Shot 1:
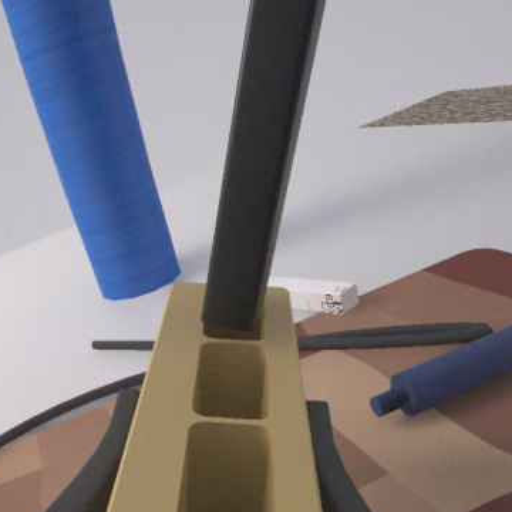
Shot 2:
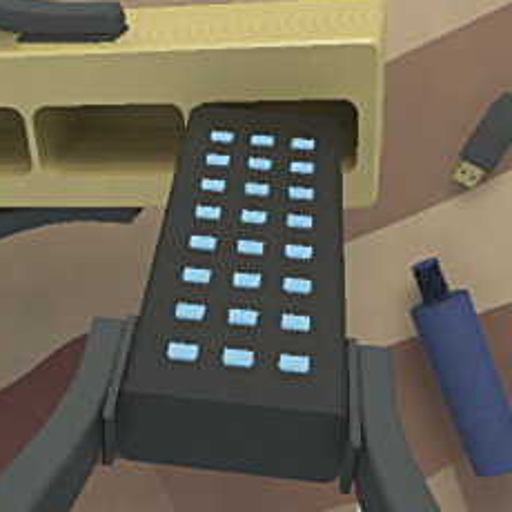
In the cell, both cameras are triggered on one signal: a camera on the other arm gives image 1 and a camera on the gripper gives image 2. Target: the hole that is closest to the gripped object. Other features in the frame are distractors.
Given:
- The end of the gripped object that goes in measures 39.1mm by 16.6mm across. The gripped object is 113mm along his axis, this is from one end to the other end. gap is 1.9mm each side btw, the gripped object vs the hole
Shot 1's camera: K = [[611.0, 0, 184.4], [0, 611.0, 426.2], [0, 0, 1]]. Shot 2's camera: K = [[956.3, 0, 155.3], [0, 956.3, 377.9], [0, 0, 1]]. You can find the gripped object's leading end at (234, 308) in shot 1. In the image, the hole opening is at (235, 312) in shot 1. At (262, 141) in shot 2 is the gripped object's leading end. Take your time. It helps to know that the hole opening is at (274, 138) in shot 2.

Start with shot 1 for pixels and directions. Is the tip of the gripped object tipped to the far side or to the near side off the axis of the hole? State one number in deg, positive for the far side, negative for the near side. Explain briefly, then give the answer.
If it were straight, the gripped object would be seen about 67° from end-on
It's seen about 72° from end-on
Its tail end leans 72 - 67 = 5° to the far side, so its tip points to the near side
=> -5

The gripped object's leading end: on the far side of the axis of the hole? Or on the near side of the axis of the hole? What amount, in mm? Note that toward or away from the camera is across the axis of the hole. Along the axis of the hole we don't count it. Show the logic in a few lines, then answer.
Shot 1: tip at (234, 308), hole at (235, 312)
Shot 2: tip at (262, 141), hole at (274, 138)
Let g be the gap along the axis, d the offset away from shot 1's camera, and s the offset to the right in shot 1
s ≈ -0.2 mm
In shot 1 it looks 1.2 mm out along the axis: 0.92 g + 0.4 d = 1.2
In shot 2 it looks -2.8 mm across the axis (right is positive): 0.94 d + 0.33 s = -2.8
Solving: g = 2.6 mm, d = -2.9 mm
=> 2.9 mm to the near side

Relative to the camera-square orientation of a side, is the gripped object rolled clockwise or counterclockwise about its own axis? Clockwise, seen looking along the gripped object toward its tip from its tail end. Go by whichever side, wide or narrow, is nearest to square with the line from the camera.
clockwise

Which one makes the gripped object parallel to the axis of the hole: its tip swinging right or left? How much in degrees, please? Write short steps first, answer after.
Tip at (234, 308)
50 mm back along its center line: (264, 147)
If it were straight, that would be at (246, 147)
The difference has a component of 17.9 px right
At about 3.42 px/mm, that's 17.9 / 3.42 = 5.2 mm
Its tail end leans asin(5.2 / 50) = 6° that way, so its tip points left
=> 6° right

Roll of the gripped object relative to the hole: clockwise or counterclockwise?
clockwise

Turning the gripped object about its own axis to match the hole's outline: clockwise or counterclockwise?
counterclockwise
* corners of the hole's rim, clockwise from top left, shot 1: (208, 287), (263, 290), (266, 341), (201, 337)
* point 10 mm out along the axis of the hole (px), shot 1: (237, 284)
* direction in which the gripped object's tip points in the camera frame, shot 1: [-0.13, 0.86, 0.50]
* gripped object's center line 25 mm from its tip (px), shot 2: (256, 188)
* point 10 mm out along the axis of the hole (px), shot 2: (269, 152)
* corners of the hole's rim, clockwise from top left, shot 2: (191, 102), (358, 98), (357, 175), (197, 176)
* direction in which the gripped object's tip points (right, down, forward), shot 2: [0.13, -0.64, 0.76]
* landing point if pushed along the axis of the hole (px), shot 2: (263, 138)
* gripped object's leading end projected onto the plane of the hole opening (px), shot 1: (234, 315)

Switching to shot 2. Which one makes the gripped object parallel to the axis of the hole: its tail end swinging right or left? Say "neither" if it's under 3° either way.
left

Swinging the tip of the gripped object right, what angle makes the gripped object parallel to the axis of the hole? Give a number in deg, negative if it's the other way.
6
